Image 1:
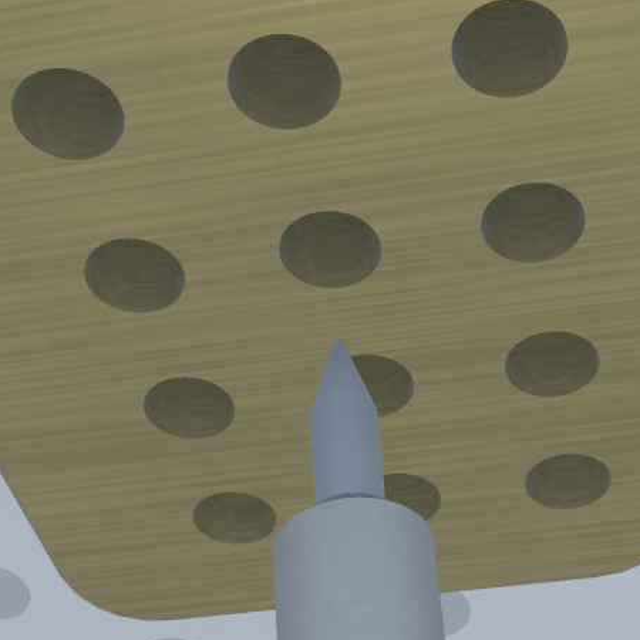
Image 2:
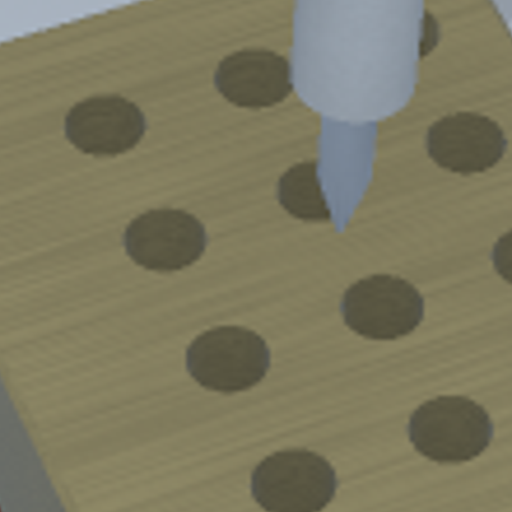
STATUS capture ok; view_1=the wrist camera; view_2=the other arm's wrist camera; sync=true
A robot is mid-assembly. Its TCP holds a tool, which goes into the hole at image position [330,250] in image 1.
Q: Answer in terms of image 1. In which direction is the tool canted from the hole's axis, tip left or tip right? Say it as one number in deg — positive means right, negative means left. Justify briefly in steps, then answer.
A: Tip at (338, 343)
20 mm back along its center line: (357, 590)
If it were straight, that would be at (330, 592)
The difference has a component of 26.3 px right
At about 17.5 px/mm, that's 26.3 / 17.5 = 1.5 mm
Its back end leans asin(1.5 / 20) = 4° that way, so its tip points left
Answer: -4
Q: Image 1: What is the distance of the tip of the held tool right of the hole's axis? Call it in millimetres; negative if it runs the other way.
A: 0.7
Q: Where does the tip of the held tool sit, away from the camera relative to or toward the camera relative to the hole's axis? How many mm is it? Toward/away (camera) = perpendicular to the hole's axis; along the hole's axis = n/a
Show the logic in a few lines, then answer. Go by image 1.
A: Image 1: tip at (338, 343), hole at (330, 250)
Image 2: tip at (339, 229), hole at (317, 190)
Let g be the gap along the axis, d the offset away from image 1's camera, and s the offset to the right in image 1
s ≈ 0.7 mm
In image 1 it looks 6.1 mm out along the axis: 0.67 g + 0.75 d = 6.1
In image 2 it looks -3.0 mm out along the axis: 0.66 g - 0.75 d + 0.11 s = -3.0
Solving: g = 2.3 mm, d = 6.1 mm
Answer: Away, 6.1 mm
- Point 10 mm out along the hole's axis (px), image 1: (325, 363)
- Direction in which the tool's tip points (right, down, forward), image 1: [-0.07, -0.75, 0.66]
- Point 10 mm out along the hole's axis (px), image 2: (314, 104)
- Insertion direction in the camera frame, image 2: [-0.05, 0.53, 0.85]
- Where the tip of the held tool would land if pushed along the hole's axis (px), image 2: (340, 247)
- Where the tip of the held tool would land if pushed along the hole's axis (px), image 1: (339, 319)
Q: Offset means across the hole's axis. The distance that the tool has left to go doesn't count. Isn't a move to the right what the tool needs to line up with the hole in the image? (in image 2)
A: No
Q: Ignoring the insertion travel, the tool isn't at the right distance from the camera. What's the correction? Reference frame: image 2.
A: Move it farther from the camera.
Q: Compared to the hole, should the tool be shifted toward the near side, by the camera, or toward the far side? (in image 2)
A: Toward the far side, 5.9 mm.
